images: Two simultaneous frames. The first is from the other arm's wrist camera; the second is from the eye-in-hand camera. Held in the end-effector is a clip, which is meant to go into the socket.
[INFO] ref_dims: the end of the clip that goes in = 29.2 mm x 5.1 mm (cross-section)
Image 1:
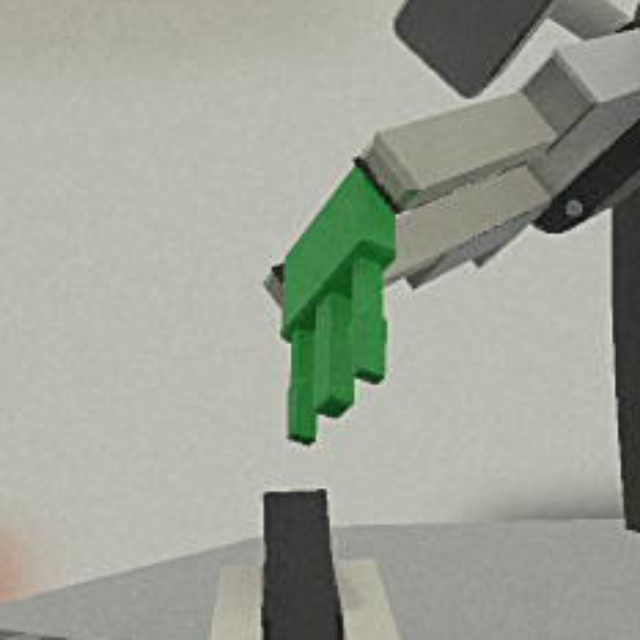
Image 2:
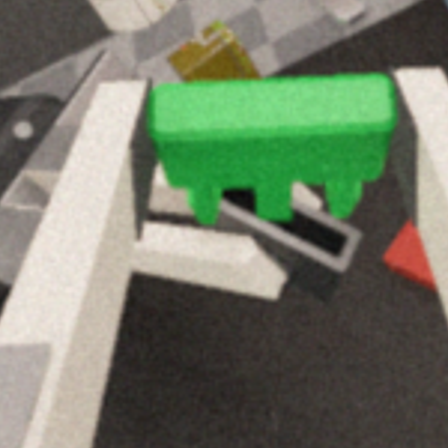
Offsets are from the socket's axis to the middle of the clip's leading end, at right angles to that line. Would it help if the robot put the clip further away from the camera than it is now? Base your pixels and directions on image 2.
Yes
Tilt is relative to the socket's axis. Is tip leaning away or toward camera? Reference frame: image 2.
away
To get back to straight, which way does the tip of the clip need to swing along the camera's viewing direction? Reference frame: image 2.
Toward the camera
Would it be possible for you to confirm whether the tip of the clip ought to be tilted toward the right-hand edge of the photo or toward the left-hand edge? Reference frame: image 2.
It ought to be tilted toward the left-hand edge.
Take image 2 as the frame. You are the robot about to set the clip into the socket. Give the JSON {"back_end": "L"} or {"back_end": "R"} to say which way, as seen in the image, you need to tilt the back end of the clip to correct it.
{"back_end": "R"}
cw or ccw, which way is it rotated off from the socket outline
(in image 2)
ccw
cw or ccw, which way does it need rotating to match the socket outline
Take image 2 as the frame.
cw
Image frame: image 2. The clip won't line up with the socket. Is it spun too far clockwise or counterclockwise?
It's spun 29° too far counterclockwise.
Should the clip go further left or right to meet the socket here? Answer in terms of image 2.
right
